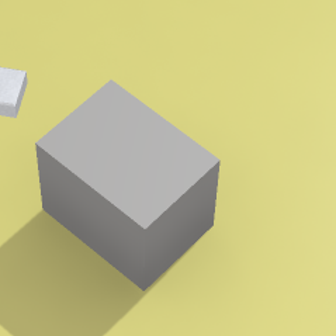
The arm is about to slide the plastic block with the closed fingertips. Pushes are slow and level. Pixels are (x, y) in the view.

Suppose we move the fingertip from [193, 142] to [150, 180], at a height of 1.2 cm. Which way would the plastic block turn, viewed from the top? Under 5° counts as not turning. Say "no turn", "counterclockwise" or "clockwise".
no turn
